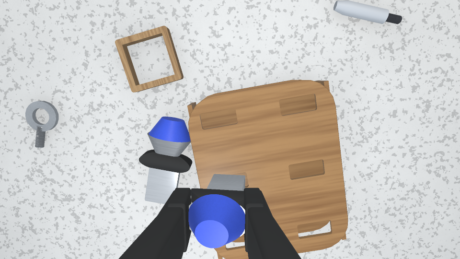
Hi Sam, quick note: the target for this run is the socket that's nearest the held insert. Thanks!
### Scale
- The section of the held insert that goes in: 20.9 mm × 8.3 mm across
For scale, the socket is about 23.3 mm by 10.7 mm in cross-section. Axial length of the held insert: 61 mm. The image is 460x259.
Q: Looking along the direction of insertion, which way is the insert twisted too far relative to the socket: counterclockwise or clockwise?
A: clockwise

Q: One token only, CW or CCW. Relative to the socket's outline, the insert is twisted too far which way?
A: CW

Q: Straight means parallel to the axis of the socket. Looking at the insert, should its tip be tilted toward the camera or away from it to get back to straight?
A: away

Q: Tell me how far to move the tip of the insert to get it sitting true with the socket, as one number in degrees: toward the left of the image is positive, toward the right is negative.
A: 7°

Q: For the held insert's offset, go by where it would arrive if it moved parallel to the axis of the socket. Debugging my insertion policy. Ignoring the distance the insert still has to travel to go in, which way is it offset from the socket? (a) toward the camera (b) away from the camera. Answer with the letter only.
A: a

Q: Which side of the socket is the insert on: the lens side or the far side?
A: the lens side
